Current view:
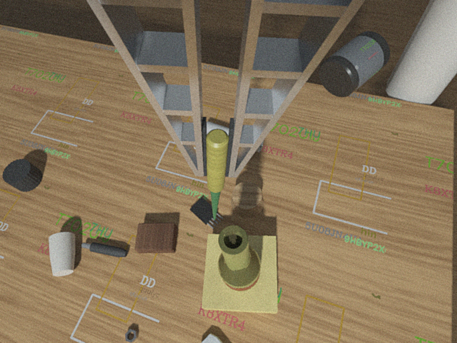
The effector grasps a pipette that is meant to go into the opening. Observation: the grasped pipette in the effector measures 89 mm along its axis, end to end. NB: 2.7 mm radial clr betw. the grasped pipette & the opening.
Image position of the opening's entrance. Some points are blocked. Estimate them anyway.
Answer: [233, 239]

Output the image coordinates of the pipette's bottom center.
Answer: [214, 218]

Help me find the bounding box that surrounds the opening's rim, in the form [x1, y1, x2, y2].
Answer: [223, 230, 242, 248]

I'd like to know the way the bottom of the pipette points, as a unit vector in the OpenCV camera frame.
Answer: [-0.05, 0.46, 0.88]

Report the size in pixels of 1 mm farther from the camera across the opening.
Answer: 1.7

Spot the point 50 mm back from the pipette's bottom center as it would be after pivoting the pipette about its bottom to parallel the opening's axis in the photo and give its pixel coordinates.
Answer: [201, 183]

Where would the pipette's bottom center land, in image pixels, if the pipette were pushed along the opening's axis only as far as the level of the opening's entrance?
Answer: [214, 219]

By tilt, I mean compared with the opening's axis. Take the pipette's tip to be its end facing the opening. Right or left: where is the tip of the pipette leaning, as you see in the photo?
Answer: left

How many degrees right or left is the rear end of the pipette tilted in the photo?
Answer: 7.0° right.

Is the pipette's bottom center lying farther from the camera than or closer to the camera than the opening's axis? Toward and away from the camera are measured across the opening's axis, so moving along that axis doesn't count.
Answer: farther

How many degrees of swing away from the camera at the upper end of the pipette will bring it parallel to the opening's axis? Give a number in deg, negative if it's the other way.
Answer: +2.5

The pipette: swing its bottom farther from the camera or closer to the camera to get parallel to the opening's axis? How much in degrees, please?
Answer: closer, 2.5°

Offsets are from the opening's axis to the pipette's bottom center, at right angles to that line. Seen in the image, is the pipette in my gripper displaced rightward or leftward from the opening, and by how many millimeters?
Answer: Leftward, 7.0 mm

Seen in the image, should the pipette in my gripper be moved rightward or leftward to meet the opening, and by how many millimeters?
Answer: Rightward, 7.0 mm
